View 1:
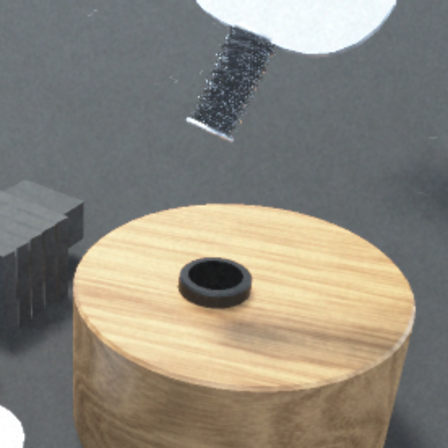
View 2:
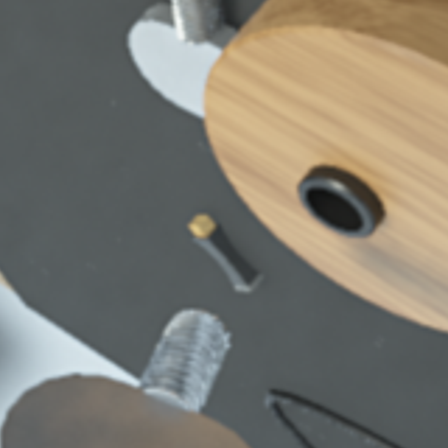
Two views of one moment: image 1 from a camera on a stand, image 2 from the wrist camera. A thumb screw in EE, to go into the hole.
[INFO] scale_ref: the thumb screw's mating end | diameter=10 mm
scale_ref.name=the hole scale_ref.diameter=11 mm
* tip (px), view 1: [208, 132]
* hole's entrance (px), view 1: [215, 275]
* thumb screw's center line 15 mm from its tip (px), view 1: [246, 53]
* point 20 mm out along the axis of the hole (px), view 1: [224, 184]
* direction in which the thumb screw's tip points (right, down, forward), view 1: [-0.40, 0.87, 0.29]
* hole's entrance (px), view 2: [333, 209]
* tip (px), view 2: [199, 332]
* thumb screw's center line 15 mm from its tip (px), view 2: [170, 395]
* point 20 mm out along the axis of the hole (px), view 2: [258, 299]
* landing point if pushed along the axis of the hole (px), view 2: [313, 197]
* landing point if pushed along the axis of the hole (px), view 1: [196, 271]
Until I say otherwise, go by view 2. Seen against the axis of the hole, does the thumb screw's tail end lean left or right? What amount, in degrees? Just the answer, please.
11 degrees right
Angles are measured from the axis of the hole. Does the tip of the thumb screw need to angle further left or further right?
Further right
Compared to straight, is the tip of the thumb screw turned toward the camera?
No
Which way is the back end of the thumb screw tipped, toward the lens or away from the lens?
Toward the lens
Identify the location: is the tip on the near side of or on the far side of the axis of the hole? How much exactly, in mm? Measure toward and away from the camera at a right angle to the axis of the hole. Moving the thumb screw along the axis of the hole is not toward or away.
0.8 mm to the far side
